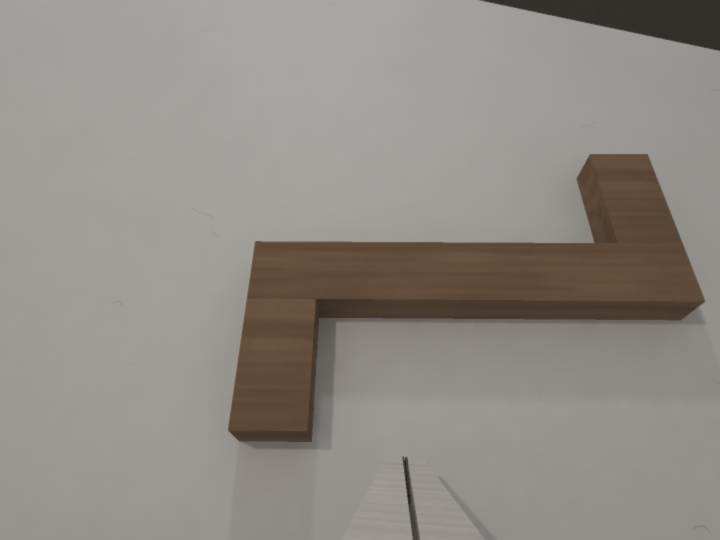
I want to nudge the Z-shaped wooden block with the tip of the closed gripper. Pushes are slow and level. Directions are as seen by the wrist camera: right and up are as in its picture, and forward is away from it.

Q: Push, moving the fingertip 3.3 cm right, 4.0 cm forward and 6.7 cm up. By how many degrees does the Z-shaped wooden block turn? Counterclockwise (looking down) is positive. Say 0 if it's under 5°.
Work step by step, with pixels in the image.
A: The push goes from (403, 475) to (483, 243).
In the image, it goes mostly up.
The center of mass is at (467, 280).
The push's line passes through the center of mass.
Pushing up, through the center of mass, slides it with almost no turn.
Answer: 0

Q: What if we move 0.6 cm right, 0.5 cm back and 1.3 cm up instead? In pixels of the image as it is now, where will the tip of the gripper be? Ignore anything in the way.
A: (427, 433)
